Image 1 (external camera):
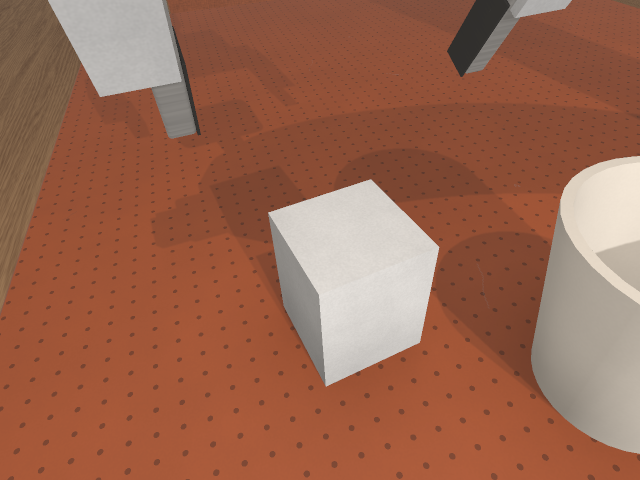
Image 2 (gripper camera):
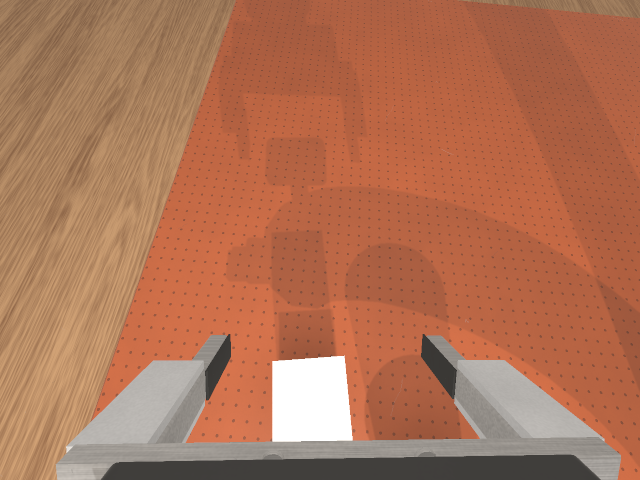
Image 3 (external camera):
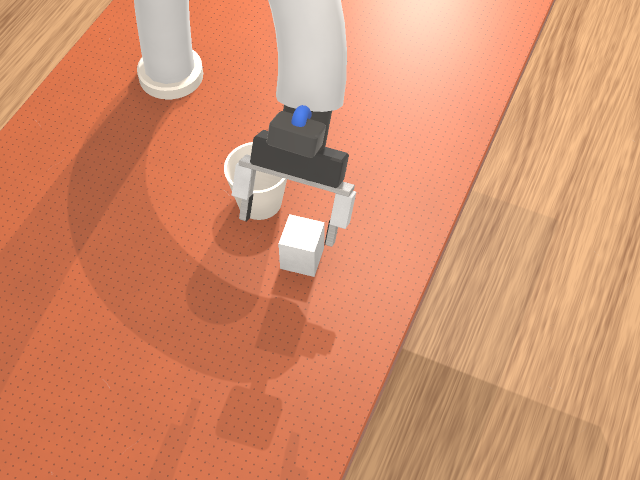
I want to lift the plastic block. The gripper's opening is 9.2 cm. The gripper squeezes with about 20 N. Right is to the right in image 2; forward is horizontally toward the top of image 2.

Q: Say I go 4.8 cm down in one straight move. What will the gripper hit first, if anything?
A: Nothing
